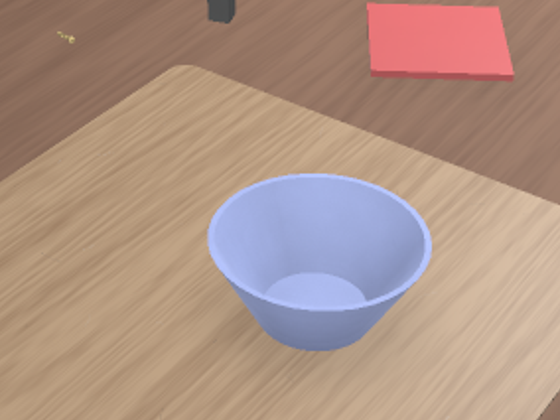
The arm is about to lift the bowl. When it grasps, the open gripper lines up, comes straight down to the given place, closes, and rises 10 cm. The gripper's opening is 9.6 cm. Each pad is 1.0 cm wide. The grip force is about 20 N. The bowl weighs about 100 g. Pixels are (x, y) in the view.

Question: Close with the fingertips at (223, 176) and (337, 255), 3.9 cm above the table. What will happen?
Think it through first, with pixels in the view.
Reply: Way in: clear.
The fingers overlap it by 1.3 cm from their tips.
Width at the pads: 1.1 cm
Once gripped, the pads press on it about 15° from head-on.
Weight: about 100 g
Center of mass: (316, 279), 5.5 cm horizontally from the middle of where it's gripped
That's more twist than the pads can resist.
Answer: It swings in the fingers, since they grip too far from its center of mass.
